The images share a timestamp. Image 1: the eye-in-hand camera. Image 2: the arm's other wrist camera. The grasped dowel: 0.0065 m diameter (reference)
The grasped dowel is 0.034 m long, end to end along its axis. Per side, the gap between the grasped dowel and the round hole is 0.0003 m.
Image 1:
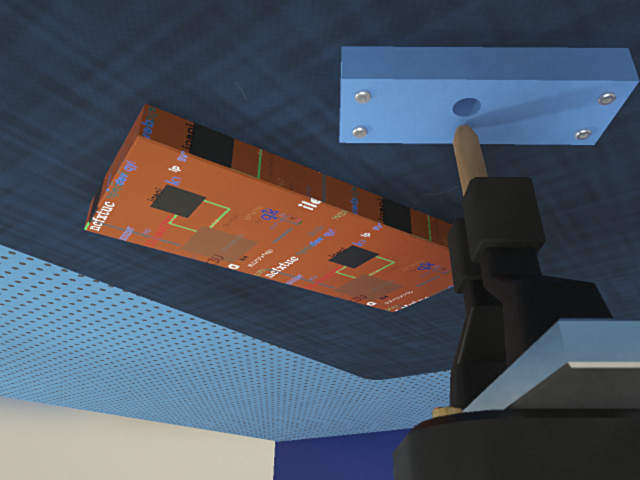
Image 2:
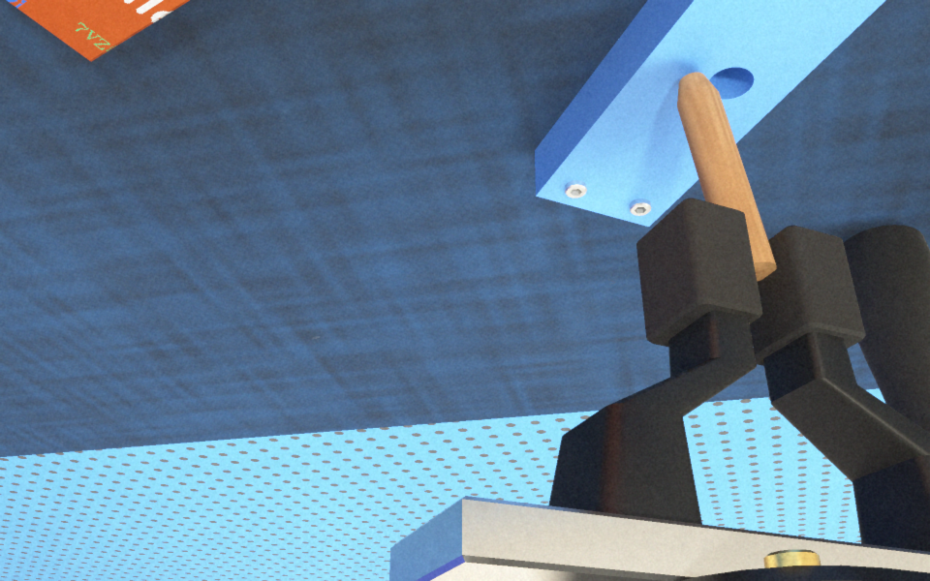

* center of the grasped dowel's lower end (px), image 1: [463, 130]
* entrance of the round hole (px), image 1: [466, 107]
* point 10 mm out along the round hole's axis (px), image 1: [470, 138]
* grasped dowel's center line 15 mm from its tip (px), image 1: [472, 170]
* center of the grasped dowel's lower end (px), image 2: [691, 81]
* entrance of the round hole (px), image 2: [730, 83]
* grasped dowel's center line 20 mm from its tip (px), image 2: [725, 188]
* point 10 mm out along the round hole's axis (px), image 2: [739, 132]
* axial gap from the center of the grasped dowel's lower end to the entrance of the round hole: 2 mm
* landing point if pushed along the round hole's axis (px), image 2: [690, 72]
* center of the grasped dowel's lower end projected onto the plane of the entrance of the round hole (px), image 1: [462, 125]
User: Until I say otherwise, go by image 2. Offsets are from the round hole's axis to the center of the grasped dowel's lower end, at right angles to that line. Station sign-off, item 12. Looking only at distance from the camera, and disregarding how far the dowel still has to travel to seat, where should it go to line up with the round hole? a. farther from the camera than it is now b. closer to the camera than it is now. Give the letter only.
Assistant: a
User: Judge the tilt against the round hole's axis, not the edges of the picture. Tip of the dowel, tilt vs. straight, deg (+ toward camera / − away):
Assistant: 7°
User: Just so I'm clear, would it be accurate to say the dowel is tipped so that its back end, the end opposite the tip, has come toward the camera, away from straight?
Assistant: No
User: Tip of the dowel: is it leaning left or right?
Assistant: Left.
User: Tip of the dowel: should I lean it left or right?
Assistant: Right.
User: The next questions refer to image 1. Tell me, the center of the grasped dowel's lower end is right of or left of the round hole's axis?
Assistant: left
